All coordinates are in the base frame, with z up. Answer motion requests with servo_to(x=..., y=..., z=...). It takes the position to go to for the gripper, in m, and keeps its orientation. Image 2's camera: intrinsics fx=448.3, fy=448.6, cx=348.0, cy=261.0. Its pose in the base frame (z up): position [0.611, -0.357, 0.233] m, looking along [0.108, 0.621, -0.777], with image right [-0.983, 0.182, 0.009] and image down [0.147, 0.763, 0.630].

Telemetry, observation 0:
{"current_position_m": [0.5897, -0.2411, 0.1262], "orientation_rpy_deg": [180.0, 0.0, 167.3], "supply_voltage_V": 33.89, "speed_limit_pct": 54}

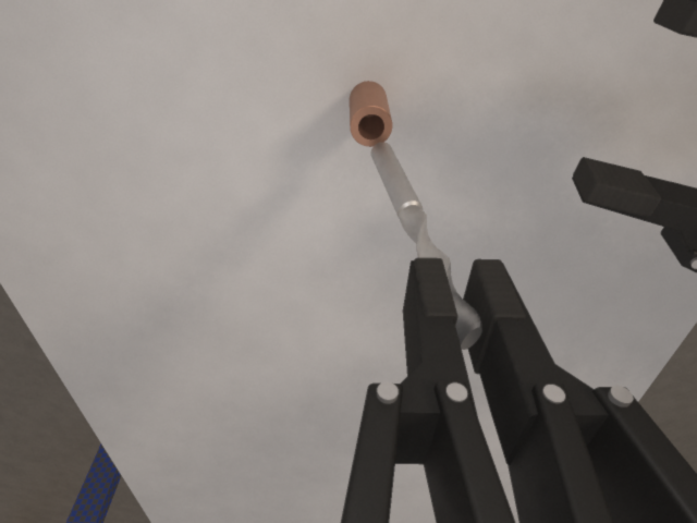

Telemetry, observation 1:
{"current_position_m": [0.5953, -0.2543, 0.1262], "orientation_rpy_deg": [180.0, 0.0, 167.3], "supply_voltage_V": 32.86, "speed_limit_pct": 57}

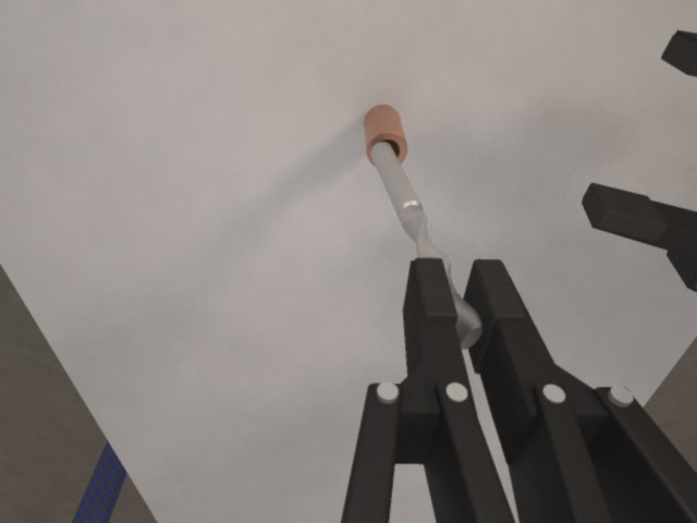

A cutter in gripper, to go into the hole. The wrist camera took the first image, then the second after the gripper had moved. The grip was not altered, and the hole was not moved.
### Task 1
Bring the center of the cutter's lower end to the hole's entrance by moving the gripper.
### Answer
servo_to(x=0.5924, y=-0.2524, z=0.1239)
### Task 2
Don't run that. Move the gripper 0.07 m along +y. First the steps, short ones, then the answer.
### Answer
Now at [0.5953, -0.2543, 0.1262]
Move by [0.0000, 0.0700, 0.0000]
x: 0.5953 + 0.0000 = 0.5953
y: -0.2543 + 0.0700 = -0.1843
z: 0.1262 + 0.0000 = 0.1262
=> servo_to(x=0.5953, y=-0.1843, z=0.1262)
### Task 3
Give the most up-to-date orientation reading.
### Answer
[180.0, 0.0, 167.3]
